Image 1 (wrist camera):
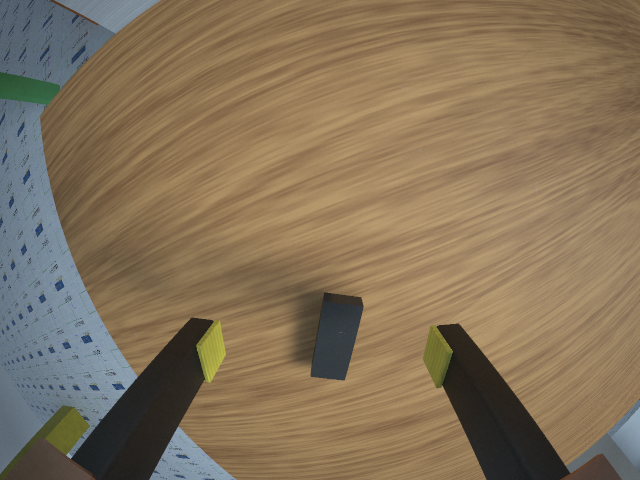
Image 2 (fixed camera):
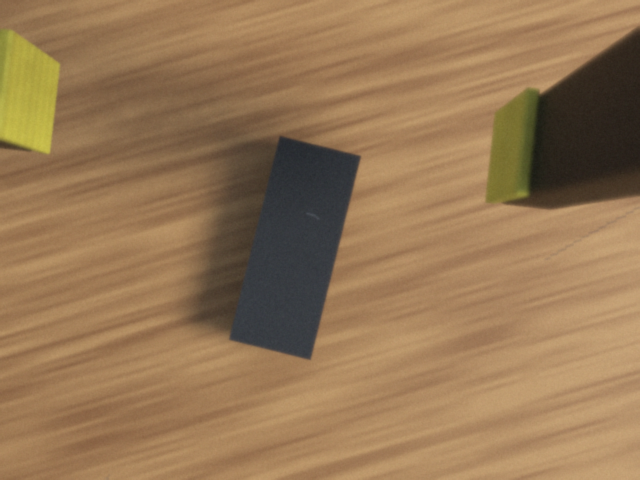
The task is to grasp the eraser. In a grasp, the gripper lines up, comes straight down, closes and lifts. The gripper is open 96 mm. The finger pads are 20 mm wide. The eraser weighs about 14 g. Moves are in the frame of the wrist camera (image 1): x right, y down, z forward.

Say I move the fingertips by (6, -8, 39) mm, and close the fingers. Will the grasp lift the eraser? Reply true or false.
true

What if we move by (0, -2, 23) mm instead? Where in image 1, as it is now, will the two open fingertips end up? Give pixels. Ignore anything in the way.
(237, 319) and (411, 323)

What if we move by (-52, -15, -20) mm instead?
(110, 308) and (313, 333)

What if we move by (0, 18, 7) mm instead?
(231, 364) and (417, 369)
